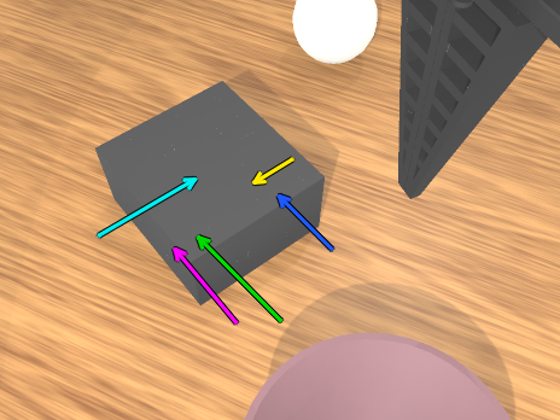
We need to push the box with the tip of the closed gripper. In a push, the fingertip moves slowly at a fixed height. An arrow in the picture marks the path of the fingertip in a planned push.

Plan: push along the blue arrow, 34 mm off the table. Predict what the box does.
It slides, and turns counterclockwise by about 10° (seen from above).
